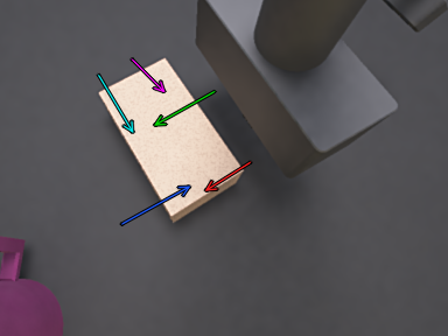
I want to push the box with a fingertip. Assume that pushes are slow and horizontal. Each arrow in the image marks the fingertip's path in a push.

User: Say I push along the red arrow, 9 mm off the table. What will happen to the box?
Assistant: It slides, and turns clockwise by about 25° (seen from above).

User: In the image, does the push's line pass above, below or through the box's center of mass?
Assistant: Below it

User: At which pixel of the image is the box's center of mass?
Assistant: (169, 139)

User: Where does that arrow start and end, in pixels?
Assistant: From (250, 162) to (206, 190)
